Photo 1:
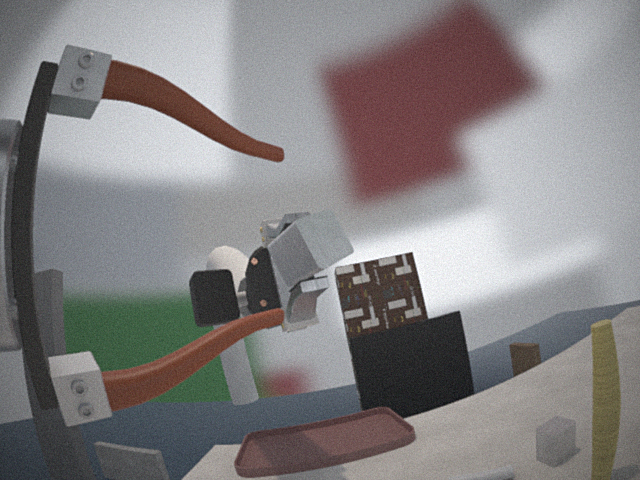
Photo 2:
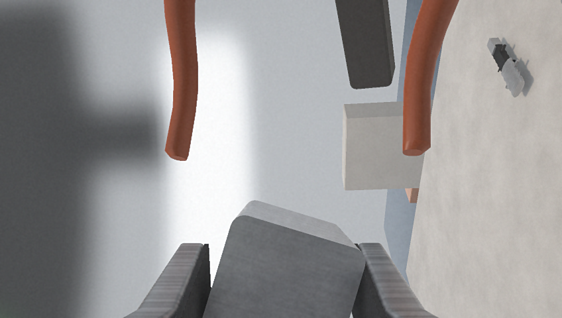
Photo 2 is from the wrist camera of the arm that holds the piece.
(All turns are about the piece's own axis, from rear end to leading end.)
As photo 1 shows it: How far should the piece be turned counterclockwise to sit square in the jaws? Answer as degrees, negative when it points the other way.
-16.8

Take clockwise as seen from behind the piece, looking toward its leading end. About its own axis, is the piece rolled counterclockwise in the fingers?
no

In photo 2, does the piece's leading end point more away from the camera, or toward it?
away

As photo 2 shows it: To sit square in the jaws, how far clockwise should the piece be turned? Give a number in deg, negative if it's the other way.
-16.8

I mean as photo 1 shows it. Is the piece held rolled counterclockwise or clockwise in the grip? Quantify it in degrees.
counterclockwise, 16.8°
